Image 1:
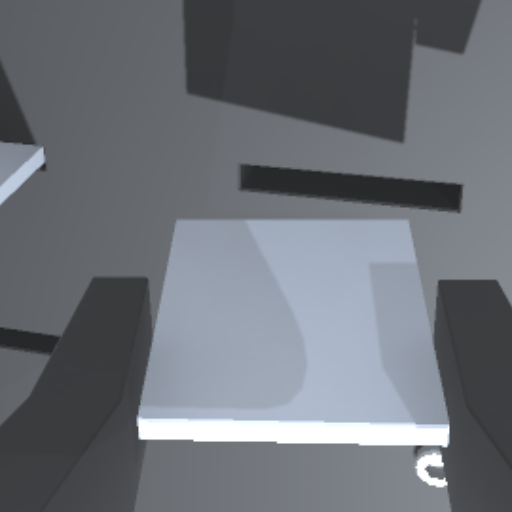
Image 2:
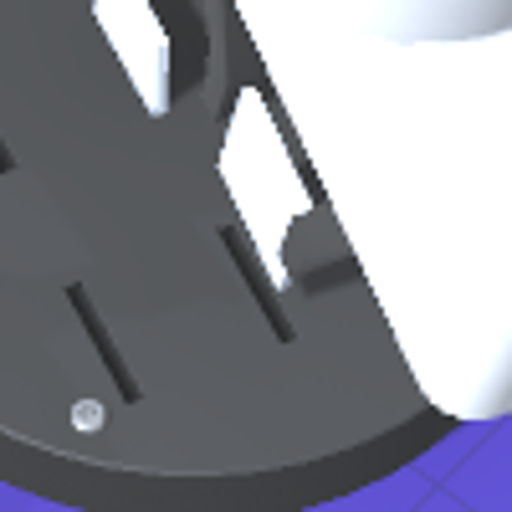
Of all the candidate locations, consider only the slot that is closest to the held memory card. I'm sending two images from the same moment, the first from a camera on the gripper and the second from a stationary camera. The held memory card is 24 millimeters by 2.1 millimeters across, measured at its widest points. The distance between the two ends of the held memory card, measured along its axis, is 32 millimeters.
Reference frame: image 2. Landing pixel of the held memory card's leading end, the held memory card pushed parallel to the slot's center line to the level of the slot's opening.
[250, 264]
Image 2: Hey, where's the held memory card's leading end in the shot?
[253, 226]
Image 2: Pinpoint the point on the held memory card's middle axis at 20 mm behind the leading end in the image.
[269, 181]
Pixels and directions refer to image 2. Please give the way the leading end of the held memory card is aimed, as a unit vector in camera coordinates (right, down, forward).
[-0.07, 0.27, 0.96]
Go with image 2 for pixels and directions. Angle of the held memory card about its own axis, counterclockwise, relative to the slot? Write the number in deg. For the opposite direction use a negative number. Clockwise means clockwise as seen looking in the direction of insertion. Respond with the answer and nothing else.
0
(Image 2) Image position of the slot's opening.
[257, 282]
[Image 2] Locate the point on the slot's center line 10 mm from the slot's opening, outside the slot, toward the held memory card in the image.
[260, 249]
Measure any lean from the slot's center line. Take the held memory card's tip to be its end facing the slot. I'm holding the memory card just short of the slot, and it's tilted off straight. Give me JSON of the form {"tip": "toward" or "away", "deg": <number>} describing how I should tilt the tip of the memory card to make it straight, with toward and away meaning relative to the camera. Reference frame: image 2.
{"tip": "toward", "deg": 12}
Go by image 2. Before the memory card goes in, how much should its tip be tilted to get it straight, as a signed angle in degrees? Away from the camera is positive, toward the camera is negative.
-12°
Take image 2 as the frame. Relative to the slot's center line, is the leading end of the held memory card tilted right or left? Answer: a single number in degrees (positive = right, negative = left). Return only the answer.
-5
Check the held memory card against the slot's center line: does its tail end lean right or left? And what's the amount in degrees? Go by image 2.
5° right
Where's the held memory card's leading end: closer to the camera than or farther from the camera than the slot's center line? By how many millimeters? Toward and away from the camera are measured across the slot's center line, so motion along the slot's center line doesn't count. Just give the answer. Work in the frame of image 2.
3 mm farther
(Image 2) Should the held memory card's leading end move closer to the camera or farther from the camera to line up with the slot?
closer
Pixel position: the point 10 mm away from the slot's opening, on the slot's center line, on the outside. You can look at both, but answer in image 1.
[329, 228]
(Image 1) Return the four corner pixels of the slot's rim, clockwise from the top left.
[239, 165], [460, 185], [458, 210], [240, 188]
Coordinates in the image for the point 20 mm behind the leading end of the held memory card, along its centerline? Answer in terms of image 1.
[291, 341]
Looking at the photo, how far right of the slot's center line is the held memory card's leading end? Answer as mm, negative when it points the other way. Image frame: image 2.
-2
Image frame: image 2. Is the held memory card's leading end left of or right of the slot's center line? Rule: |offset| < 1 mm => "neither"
left
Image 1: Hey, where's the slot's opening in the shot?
[346, 187]
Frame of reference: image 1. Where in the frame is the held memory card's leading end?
[291, 227]
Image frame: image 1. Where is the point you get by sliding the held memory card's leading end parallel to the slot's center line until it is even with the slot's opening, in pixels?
[313, 180]
